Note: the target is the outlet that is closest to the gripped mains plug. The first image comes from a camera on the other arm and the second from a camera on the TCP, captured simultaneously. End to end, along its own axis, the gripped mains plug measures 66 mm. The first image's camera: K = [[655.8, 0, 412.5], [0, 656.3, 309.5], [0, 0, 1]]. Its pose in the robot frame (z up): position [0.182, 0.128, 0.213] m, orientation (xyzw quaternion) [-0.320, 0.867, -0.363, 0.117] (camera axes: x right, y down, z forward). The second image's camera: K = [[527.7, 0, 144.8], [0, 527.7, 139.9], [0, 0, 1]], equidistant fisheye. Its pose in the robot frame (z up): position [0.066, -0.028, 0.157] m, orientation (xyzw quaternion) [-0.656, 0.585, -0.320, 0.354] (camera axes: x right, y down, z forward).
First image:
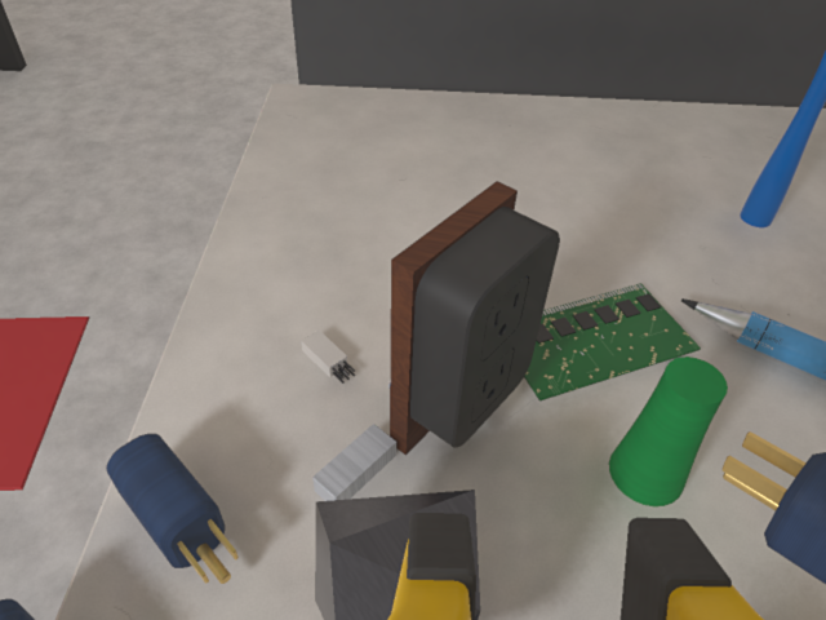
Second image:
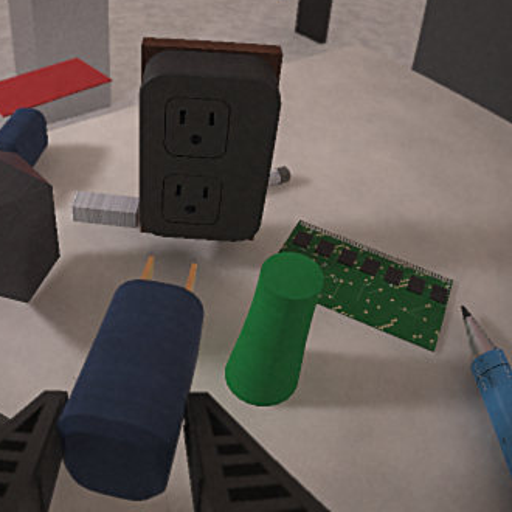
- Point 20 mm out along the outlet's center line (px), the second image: (195,154)
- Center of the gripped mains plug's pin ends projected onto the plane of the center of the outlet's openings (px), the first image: (498,324)
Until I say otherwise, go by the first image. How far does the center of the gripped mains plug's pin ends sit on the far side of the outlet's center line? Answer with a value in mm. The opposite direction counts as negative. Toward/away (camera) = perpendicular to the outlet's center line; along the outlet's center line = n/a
-3.3
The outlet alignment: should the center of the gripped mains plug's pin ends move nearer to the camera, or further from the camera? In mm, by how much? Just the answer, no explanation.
Further, 3.3 mm
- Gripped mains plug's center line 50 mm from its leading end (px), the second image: (129,414)
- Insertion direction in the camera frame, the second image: [0.11, -0.54, 0.83]
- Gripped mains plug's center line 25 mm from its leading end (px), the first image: (813,510)
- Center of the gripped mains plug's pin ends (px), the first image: (730,460)
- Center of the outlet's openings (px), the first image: (505,319)
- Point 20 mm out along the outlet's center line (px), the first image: (550,345)
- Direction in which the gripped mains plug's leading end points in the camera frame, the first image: [-0.68, -0.44, 0.58]
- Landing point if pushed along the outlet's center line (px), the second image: (186,127)
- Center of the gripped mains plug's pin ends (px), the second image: (171,280)
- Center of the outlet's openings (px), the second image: (196,128)
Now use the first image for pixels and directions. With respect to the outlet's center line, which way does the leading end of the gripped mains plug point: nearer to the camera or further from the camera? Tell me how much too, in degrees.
Further, 10°
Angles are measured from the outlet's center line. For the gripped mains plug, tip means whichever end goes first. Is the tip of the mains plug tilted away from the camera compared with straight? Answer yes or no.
yes
